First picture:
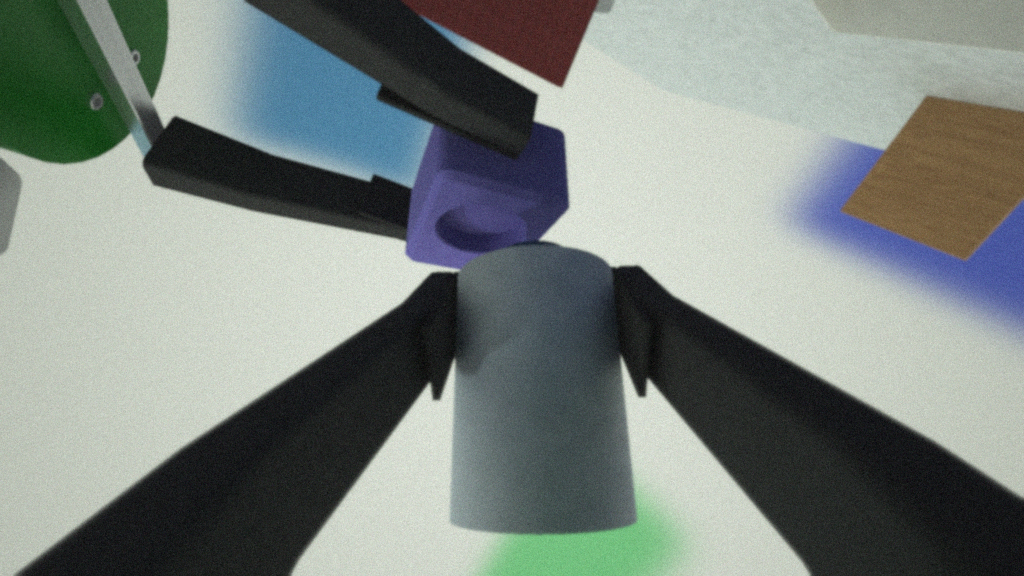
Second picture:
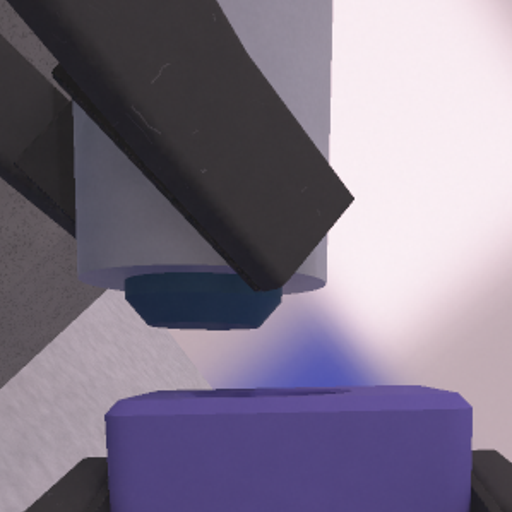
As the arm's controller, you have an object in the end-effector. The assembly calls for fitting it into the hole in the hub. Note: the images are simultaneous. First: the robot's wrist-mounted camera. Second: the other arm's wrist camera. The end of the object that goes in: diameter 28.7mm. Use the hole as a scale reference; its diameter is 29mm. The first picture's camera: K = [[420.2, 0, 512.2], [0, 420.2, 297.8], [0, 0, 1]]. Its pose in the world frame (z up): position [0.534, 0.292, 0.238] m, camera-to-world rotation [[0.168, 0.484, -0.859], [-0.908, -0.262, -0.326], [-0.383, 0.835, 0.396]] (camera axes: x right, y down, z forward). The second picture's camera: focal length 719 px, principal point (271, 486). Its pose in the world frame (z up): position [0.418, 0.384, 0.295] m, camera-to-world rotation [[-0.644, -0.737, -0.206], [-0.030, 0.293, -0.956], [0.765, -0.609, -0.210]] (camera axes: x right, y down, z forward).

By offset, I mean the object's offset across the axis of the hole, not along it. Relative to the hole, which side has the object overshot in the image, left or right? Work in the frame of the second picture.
Left

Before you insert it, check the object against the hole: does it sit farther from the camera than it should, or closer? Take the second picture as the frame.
Farther

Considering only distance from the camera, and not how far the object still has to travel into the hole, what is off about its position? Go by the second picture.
It is too far from the camera

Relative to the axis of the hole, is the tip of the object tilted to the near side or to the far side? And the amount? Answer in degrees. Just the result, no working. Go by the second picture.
1 degree to the near side
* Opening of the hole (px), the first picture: (481, 231)
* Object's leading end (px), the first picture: (533, 256)
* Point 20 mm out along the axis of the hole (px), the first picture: (480, 288)
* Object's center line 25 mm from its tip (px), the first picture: (536, 336)
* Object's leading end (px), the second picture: (204, 326)
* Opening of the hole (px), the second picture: (263, 392)
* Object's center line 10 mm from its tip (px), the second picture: (204, 270)
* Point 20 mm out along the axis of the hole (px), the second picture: (260, 270)
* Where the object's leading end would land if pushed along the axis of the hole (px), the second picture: (206, 390)
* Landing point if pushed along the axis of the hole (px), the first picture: (532, 222)
